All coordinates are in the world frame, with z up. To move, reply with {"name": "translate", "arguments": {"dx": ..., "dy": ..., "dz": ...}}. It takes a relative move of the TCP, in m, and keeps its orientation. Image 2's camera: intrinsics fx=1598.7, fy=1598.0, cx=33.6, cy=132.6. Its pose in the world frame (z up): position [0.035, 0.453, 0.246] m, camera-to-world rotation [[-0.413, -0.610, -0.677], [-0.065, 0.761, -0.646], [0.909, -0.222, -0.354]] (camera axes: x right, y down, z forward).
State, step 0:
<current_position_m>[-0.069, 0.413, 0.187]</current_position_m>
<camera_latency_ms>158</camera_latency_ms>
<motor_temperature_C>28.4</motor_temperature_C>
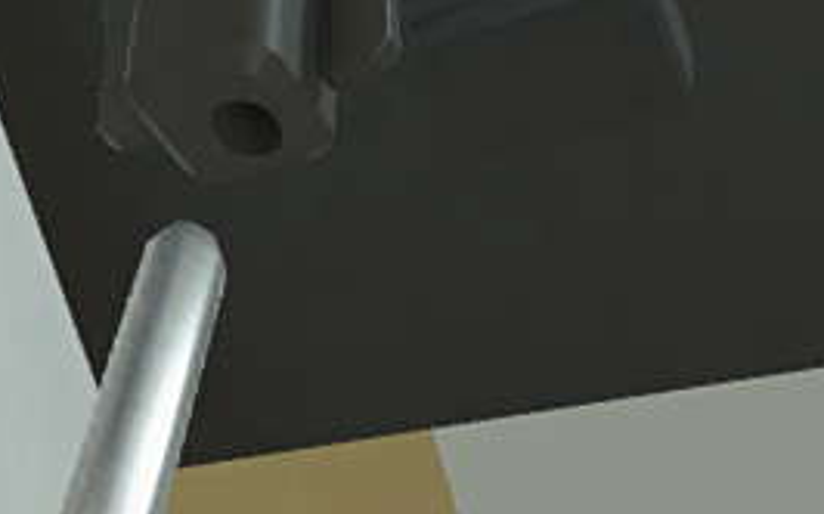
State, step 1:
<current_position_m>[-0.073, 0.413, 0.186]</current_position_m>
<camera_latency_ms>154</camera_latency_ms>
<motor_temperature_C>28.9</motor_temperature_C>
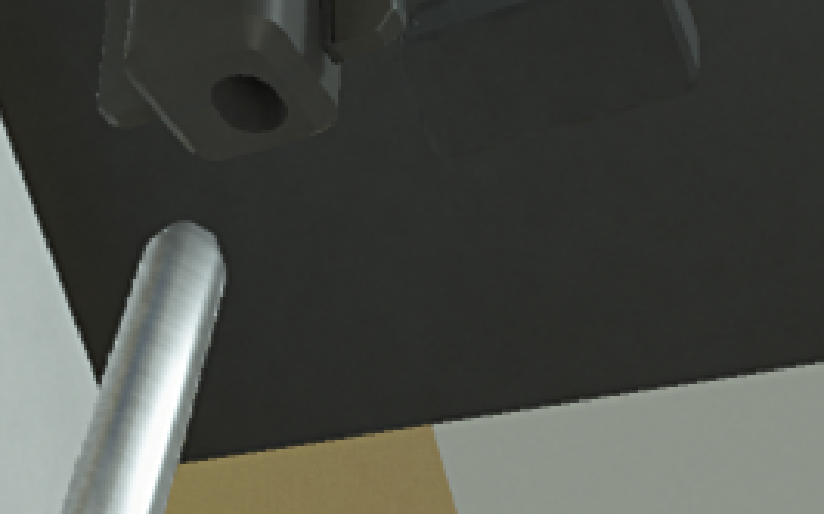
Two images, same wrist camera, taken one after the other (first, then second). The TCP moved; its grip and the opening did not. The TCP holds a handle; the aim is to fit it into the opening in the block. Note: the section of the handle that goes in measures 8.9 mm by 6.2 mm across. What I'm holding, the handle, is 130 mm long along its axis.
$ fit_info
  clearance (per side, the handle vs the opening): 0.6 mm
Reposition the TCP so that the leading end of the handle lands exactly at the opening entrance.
{"name": "translate", "arguments": {"dx": -0.001, "dy": -0.017, "dz": 0.006}}
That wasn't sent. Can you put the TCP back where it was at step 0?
{"name": "translate", "arguments": {"dx": 0.004, "dy": 0.000, "dz": 0.001}}
